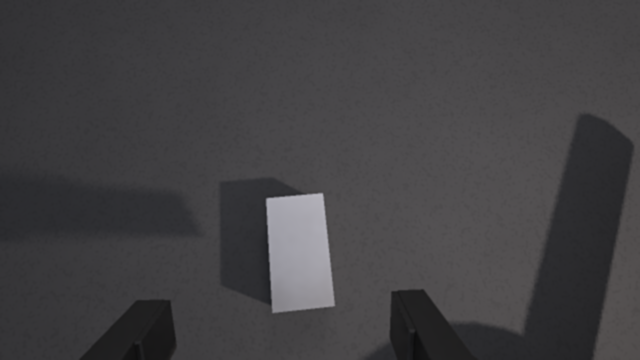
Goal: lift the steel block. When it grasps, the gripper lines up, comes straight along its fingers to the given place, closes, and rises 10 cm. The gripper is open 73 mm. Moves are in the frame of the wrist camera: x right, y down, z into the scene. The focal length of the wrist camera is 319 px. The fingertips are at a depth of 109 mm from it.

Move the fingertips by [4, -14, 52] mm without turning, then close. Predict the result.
The fingers miss it, and close on air.

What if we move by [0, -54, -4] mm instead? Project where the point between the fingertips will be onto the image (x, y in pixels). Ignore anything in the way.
[282, 159]

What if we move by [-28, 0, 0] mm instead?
[200, 318]
